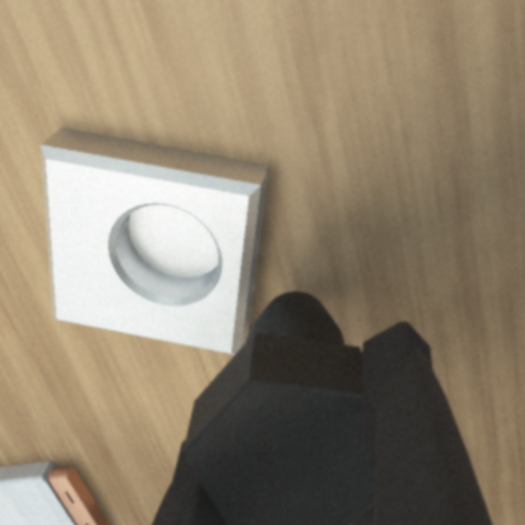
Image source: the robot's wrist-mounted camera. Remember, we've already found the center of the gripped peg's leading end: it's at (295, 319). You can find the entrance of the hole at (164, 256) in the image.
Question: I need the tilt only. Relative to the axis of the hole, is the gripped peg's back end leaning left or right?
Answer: right

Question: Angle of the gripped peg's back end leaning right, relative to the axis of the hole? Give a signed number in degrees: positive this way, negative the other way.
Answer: 5

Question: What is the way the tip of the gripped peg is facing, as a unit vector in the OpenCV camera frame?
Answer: [0.04, -0.48, 0.88]

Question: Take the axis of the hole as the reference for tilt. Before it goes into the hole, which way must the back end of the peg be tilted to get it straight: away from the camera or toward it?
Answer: The back end must be tilted 8° away from the camera.

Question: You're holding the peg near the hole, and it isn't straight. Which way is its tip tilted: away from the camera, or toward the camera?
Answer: away

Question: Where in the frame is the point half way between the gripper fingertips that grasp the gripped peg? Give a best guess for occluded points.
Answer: (295, 398)

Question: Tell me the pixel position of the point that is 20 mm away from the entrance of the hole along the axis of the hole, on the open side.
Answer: (134, 309)

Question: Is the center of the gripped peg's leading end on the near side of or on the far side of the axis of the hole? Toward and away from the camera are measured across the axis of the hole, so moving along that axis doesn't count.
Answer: far side

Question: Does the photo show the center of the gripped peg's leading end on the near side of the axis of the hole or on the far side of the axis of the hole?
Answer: far side

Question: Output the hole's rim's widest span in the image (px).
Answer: 107 px

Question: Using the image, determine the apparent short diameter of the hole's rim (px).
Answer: 87 px

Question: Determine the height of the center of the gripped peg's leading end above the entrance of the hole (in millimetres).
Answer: 1 mm

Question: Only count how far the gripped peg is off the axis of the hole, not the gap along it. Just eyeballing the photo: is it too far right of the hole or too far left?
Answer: It's too far right.

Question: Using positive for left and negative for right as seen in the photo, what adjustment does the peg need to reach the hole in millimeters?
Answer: +30 mm

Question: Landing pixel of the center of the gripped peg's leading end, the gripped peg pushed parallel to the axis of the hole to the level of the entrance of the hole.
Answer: (296, 315)

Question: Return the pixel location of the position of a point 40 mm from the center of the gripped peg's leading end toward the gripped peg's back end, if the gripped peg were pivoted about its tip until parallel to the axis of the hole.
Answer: (262, 455)

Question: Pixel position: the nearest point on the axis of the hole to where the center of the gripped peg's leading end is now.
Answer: (162, 260)

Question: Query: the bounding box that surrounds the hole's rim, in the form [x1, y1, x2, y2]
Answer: [114, 208, 216, 301]
